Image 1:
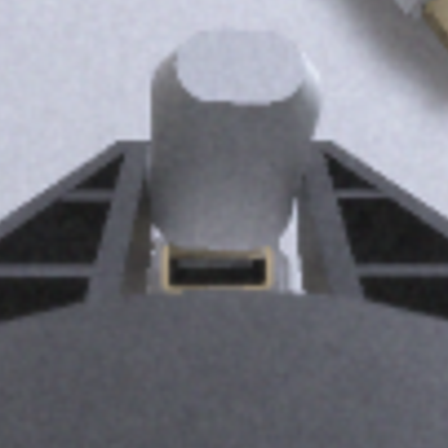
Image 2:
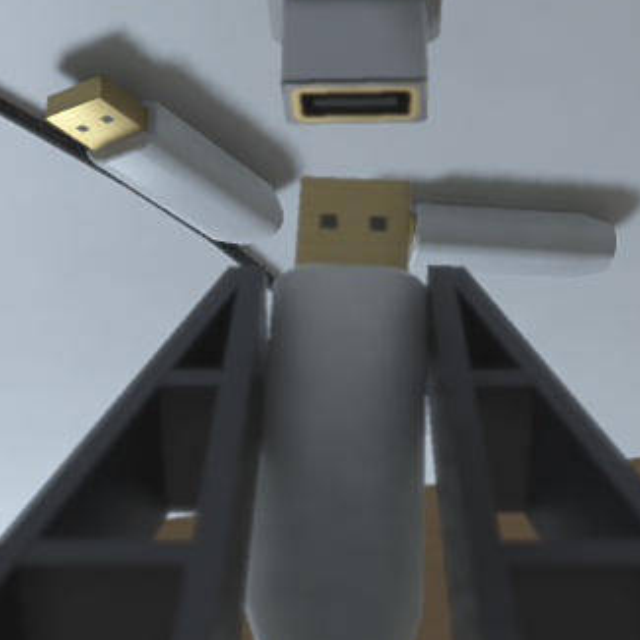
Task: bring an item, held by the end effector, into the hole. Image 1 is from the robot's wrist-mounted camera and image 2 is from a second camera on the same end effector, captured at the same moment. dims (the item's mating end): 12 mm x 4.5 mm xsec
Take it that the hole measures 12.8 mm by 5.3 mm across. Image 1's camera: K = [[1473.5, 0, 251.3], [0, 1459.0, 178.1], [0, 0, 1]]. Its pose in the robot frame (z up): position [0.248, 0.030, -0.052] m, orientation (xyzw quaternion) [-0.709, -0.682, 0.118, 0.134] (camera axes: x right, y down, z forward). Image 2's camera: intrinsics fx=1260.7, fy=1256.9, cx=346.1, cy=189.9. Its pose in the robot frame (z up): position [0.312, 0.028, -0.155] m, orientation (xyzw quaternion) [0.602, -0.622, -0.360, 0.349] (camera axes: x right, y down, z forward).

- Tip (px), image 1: (216, 241)
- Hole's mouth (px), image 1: (217, 267)
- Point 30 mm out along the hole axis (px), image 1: (215, 188)
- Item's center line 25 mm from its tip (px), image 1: (226, 169)
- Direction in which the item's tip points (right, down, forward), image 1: [-0.06, 0.35, 0.93]
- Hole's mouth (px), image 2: (355, 103)
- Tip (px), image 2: (355, 187)
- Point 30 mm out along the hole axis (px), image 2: (356, 345)
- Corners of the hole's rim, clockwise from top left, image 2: (298, 91), (411, 89), (410, 115), (301, 117)
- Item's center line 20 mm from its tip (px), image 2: (347, 355)
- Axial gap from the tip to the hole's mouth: 11 mm
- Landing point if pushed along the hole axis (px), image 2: (355, 103)
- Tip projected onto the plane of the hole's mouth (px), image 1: (217, 267)
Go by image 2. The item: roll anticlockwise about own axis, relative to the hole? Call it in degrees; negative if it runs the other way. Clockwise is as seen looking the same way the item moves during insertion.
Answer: -2
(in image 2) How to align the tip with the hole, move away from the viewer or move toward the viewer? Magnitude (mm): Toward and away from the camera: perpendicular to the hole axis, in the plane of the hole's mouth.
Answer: 0 mm
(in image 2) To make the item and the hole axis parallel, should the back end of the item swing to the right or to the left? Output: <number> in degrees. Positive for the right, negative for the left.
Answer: 3
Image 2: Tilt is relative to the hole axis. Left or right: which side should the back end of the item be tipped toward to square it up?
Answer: Right
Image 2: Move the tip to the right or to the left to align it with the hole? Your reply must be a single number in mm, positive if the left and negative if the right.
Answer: 0
